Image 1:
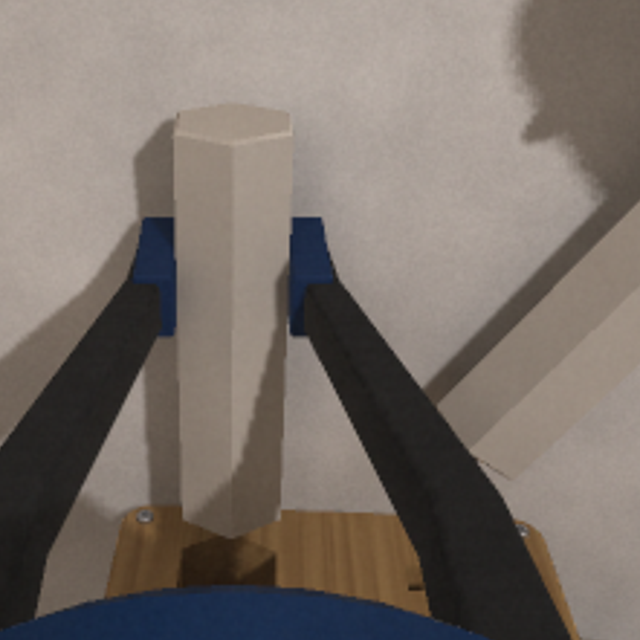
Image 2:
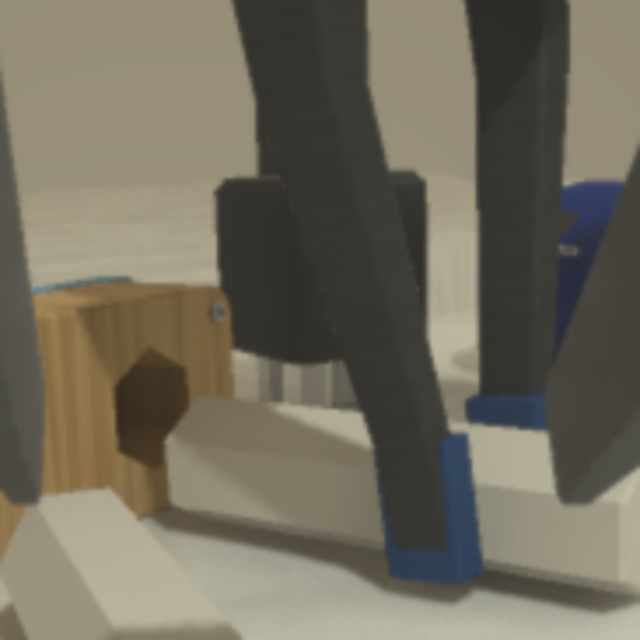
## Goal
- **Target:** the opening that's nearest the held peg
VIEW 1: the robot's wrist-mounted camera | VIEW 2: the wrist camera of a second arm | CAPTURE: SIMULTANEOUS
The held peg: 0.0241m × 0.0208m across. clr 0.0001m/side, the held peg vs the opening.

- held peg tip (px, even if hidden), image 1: (231, 502)

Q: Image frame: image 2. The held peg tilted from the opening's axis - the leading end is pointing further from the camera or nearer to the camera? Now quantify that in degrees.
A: 0°
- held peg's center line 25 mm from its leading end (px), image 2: (310, 473)
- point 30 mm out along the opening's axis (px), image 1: (227, 459)

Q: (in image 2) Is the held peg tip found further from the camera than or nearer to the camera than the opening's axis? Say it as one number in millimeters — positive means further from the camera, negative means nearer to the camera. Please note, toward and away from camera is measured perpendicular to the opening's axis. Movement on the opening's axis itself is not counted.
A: 1.9
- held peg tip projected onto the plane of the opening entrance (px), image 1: (230, 544)
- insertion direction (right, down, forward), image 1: [0.00, 0.90, 0.44]
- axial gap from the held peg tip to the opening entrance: 12.0 mm
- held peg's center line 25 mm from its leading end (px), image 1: (231, 408)
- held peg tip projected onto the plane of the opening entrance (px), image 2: (154, 450)
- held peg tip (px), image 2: (201, 457)
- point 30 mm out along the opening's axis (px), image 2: (278, 424)
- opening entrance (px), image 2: (153, 409)
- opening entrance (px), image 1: (227, 570)

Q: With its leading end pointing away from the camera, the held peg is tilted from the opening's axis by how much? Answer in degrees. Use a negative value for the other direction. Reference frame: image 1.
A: 0
